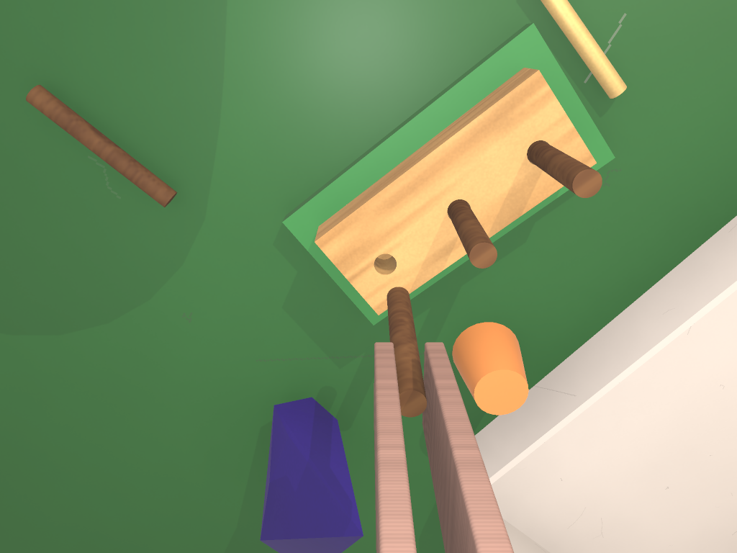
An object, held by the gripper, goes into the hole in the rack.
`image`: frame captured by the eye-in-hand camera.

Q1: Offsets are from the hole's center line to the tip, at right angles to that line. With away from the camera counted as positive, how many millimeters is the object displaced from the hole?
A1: 3.9 mm
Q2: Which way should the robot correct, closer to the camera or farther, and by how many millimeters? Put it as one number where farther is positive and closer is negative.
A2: -3.9 mm
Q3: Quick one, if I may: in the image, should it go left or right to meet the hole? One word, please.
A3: left
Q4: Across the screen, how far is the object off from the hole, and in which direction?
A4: 2.7 mm to the right
